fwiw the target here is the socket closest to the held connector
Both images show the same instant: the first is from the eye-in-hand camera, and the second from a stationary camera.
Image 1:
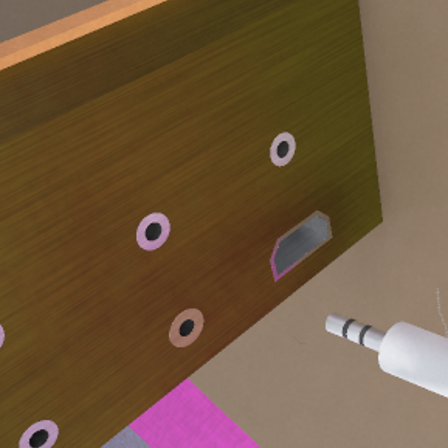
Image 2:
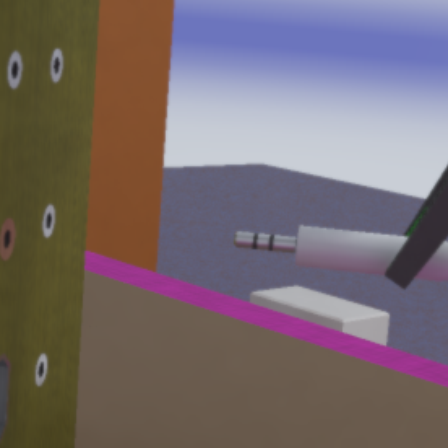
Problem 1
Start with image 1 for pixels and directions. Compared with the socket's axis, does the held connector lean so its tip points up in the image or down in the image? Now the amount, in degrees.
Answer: 3° down
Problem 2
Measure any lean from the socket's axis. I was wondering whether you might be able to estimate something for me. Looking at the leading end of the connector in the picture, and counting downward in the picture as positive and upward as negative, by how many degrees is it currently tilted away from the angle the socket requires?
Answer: +3°
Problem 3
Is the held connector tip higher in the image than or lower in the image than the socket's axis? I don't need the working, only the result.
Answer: Lower
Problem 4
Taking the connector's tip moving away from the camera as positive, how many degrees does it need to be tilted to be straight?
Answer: -4°
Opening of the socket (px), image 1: [153, 231]
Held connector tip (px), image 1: [329, 321]
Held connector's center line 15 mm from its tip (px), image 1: [400, 349]
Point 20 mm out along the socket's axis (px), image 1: [233, 269]
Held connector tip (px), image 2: [234, 239]
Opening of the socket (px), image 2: [48, 221]
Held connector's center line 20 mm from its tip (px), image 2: [325, 248]
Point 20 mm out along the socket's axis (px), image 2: [134, 231]
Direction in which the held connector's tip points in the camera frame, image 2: [-0.99, -0.10, 0.06]
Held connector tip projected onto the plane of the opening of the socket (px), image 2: [48, 217]
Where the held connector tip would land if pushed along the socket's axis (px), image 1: [150, 236]
